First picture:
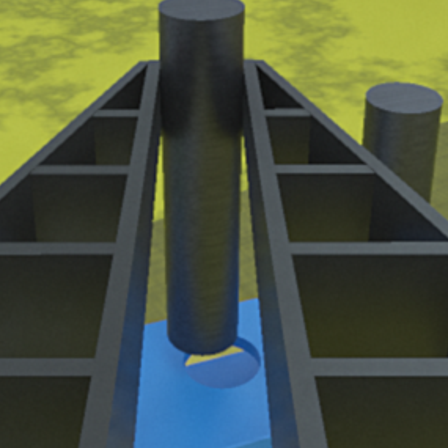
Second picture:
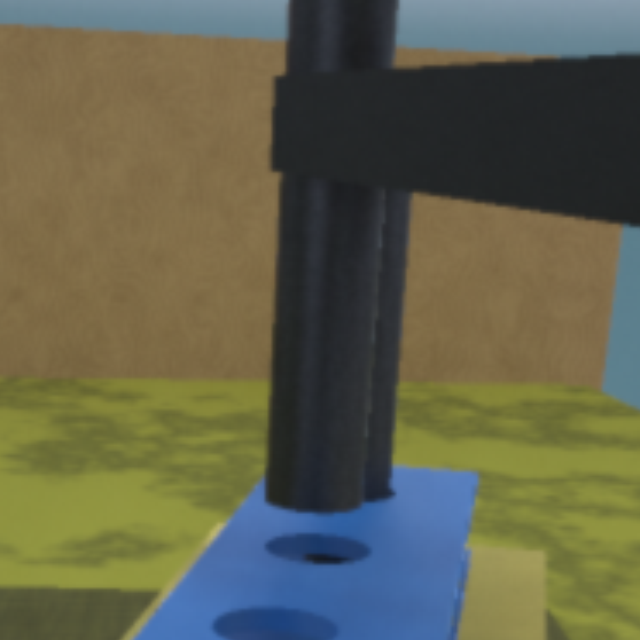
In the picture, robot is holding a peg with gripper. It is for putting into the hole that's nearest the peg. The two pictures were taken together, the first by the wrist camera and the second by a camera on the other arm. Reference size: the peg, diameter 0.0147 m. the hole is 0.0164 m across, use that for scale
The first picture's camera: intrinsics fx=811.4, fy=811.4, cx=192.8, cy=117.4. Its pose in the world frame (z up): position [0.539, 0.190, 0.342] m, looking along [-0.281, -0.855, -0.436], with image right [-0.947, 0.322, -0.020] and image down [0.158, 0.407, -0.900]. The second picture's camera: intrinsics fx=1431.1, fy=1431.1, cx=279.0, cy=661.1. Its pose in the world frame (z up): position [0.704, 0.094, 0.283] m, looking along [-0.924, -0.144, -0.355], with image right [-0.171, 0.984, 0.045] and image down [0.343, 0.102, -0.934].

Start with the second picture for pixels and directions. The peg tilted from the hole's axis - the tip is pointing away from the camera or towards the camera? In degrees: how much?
towards, 1°
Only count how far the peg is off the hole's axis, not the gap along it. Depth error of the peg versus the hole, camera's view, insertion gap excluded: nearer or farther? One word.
nearer
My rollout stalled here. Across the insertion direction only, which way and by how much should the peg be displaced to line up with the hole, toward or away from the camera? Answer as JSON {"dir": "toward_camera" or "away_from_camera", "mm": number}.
{"dir": "away_from_camera", "mm": 3.9}
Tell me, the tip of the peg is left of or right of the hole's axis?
left
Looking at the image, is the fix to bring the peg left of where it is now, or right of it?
The fix is to bring it right.
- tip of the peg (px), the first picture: [202, 331]
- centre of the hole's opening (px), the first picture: [222, 360]
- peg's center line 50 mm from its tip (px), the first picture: [201, 111]
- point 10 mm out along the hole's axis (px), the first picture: [221, 322]
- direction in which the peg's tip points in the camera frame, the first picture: [0.01, 0.90, 0.44]
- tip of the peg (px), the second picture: [313, 501]
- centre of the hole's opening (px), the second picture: [318, 548]
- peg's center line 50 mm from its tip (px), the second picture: [334, 146]
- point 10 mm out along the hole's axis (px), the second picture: [321, 484]
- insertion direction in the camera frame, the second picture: [-0.04, 0.93, 0.36]
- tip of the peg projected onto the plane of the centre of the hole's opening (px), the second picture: [310, 555]
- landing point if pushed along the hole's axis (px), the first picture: [203, 362]
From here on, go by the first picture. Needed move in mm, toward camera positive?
-0.8 mm
